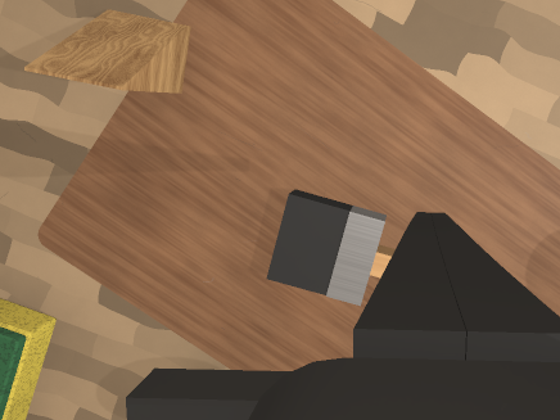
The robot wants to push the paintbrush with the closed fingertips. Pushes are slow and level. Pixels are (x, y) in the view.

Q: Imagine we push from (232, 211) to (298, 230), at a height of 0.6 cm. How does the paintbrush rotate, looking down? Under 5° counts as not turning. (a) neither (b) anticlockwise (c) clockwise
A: a
